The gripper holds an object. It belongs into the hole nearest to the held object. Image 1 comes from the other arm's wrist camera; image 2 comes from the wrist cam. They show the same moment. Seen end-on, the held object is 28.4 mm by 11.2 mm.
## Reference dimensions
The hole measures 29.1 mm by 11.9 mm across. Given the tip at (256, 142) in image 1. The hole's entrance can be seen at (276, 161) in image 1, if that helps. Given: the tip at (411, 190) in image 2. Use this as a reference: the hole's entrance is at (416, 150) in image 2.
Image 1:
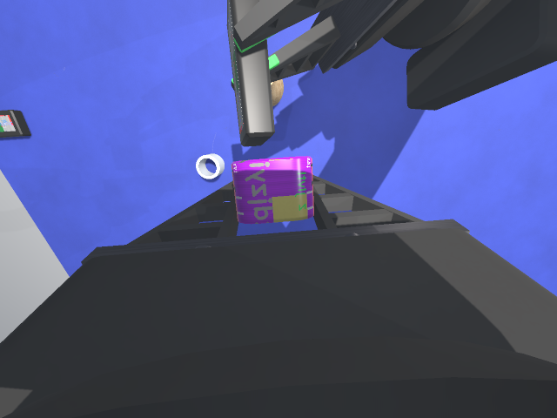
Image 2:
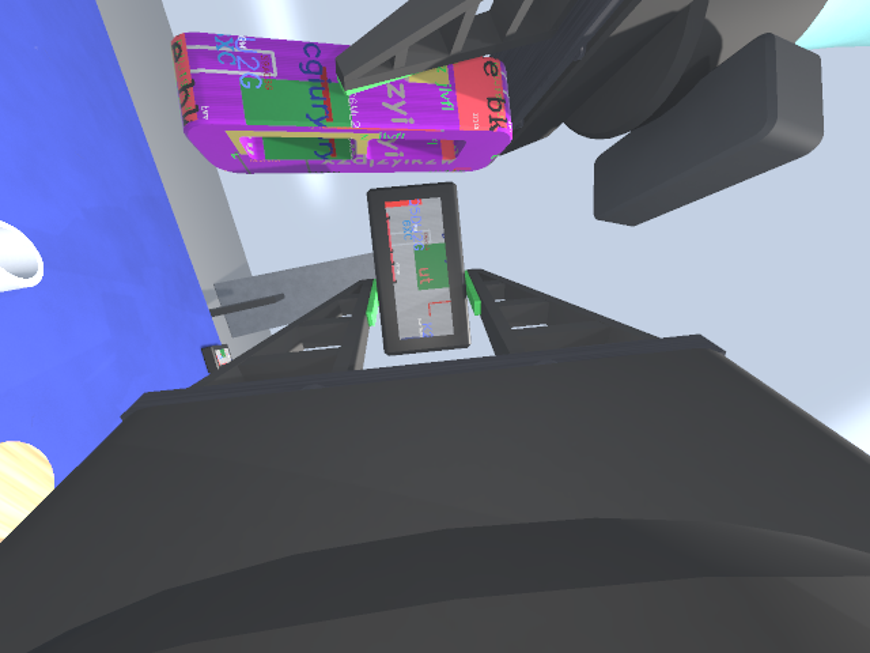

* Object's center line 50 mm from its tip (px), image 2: (427, 342)
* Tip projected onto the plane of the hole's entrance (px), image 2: (408, 163)
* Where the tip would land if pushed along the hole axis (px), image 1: (257, 162)
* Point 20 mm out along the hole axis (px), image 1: (272, 112)
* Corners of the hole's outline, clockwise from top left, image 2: (368, 138), (468, 140), (455, 159), (366, 159)
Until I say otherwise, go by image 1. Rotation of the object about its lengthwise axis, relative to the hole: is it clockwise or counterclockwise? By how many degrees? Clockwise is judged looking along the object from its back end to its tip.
Counterclockwise, 12.7 degrees
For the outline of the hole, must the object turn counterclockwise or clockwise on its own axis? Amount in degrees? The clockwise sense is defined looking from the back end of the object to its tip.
Clockwise, 12.7 degrees
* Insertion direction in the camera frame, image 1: [0.07, 0.98, 0.20]
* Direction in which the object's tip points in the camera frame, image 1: [0.09, 0.98, 0.18]
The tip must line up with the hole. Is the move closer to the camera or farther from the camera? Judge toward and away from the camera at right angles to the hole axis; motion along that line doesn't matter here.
Closer
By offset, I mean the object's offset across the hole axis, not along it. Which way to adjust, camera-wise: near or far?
Near.
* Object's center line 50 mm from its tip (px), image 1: (242, 8)
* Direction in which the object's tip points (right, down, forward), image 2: [-0.10, -0.99, -0.06]
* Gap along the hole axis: 8.6 mm
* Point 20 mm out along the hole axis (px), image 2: (424, 217)
